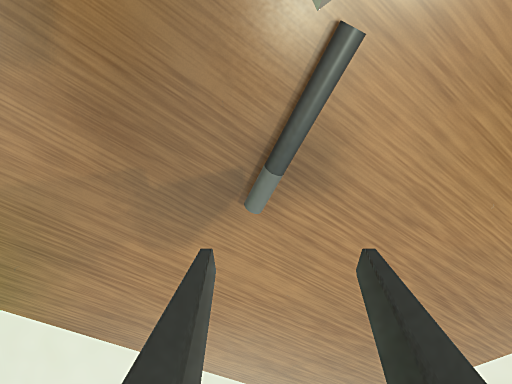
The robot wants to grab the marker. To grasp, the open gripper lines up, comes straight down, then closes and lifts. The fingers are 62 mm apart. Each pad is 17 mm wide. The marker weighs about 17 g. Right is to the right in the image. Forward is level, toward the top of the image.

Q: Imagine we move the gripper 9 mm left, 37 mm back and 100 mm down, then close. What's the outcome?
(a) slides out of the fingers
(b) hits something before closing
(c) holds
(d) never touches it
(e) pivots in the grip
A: c

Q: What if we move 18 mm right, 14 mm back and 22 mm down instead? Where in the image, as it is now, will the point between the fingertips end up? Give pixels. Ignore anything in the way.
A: (315, 243)

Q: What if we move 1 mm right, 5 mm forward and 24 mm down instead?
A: (286, 213)
